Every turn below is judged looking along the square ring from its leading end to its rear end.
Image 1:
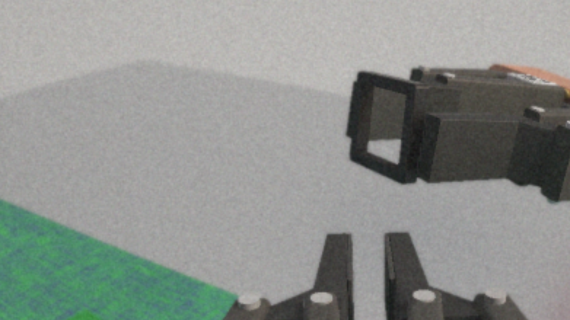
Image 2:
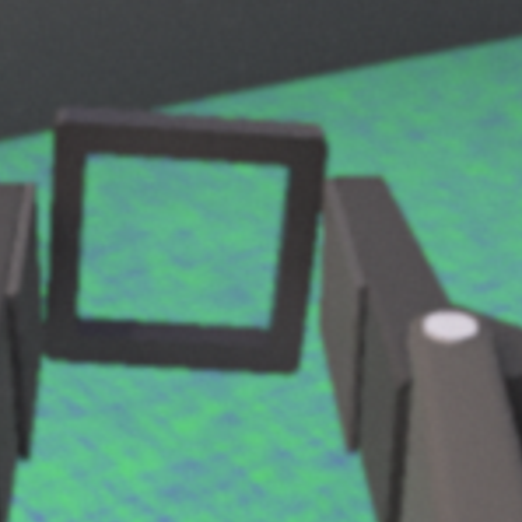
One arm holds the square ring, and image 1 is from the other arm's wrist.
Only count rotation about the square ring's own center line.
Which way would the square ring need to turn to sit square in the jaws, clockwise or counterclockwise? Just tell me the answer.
Clockwise
